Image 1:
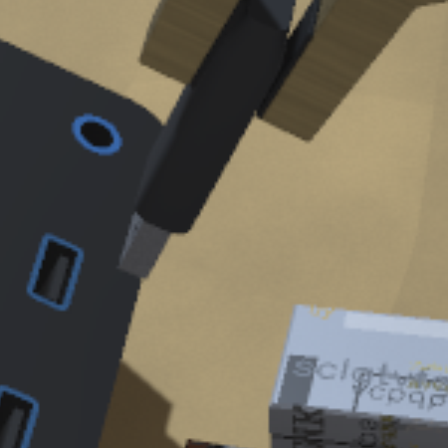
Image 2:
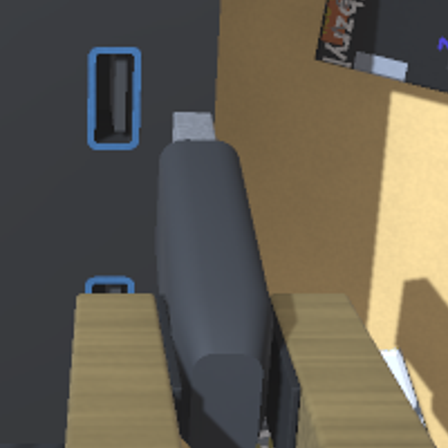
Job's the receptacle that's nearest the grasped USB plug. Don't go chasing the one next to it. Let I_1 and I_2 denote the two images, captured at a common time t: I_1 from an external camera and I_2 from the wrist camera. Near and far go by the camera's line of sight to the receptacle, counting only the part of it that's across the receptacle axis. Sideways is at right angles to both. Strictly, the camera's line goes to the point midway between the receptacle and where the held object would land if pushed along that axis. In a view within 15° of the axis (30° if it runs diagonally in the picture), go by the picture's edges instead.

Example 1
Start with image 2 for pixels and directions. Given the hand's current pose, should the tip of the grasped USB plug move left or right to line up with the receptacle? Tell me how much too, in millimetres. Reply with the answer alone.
left, 7.6 mm
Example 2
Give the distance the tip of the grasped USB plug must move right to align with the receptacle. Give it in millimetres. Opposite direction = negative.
-7.6
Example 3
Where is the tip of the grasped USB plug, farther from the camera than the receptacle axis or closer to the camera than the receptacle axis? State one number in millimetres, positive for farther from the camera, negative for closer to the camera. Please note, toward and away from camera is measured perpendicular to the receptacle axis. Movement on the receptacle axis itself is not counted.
4.3
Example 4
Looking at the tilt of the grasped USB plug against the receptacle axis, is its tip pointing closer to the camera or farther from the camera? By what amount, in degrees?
closer, 1°
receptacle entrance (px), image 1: (55, 272)
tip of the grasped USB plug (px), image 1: (139, 247)
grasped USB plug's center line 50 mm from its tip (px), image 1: (269, 7)
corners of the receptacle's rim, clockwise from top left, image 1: (48, 238), (78, 251), (62, 306), (32, 293)
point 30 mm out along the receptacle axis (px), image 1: (135, 138)
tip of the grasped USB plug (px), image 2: (190, 157)
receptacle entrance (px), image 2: (114, 99)
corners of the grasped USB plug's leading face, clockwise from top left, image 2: (173, 111), (211, 112), (206, 202), (169, 201)
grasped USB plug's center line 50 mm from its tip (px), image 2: (224, 398)
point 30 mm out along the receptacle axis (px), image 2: (131, 196)
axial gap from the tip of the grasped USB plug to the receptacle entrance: 13.6 mm
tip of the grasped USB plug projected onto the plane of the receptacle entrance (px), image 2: (178, 116)
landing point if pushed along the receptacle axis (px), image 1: (103, 305)
